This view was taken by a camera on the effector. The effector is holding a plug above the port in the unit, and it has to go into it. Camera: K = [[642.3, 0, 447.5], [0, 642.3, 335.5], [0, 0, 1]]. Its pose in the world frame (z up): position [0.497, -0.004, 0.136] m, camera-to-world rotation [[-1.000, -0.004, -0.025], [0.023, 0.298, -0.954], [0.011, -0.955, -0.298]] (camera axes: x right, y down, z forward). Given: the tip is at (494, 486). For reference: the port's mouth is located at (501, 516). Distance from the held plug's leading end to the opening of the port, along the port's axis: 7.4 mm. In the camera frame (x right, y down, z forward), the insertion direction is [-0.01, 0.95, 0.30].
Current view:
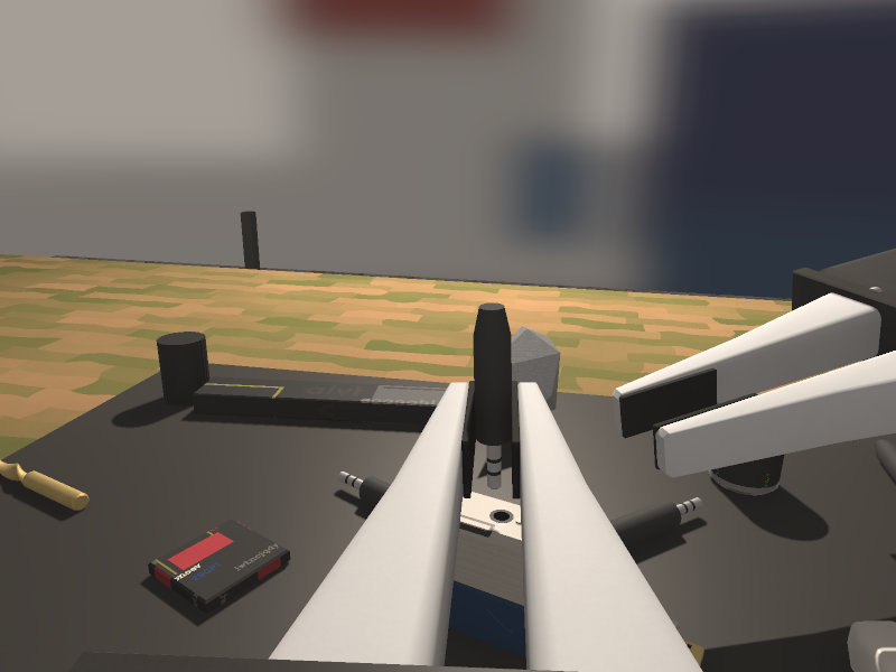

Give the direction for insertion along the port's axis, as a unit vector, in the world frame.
[0.00, 0.00, -1.00]
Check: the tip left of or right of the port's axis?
left
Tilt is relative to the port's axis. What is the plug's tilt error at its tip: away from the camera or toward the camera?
The tip is off by 3° away from the camera.
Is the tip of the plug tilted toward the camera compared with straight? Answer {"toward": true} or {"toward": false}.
{"toward": false}
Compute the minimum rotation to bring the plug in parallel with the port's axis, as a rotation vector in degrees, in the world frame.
[2, -3, 0]
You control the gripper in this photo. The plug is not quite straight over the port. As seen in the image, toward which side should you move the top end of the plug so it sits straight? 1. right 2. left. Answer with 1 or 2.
1
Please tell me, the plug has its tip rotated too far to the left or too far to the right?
Too far to the right.
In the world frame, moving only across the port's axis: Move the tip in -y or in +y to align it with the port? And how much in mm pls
+y, 2 mm
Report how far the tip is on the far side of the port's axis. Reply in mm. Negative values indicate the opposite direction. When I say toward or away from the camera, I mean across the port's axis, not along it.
+1
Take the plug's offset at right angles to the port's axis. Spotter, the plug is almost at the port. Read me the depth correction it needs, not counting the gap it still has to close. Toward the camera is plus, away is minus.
+1 mm
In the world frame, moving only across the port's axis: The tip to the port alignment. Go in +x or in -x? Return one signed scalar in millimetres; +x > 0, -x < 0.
-2
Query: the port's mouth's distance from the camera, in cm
16.7 cm
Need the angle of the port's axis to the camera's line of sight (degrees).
57°
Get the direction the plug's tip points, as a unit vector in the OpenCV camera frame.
[0.04, 0.94, 0.34]
